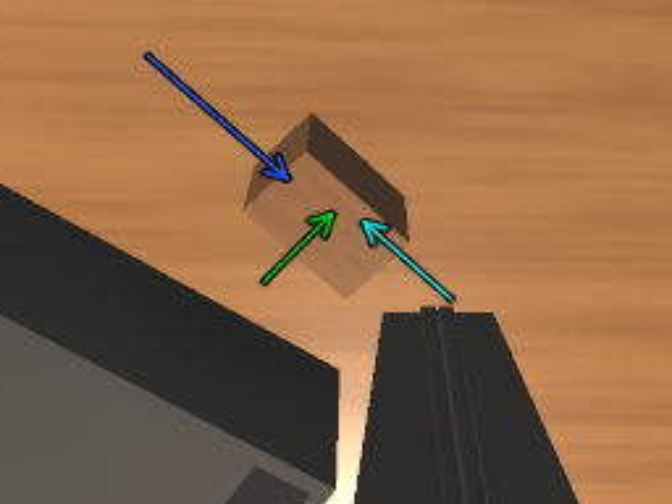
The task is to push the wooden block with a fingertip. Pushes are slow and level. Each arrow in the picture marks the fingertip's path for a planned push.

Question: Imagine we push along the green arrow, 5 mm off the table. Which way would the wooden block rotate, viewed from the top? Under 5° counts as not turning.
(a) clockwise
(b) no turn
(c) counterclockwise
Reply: c
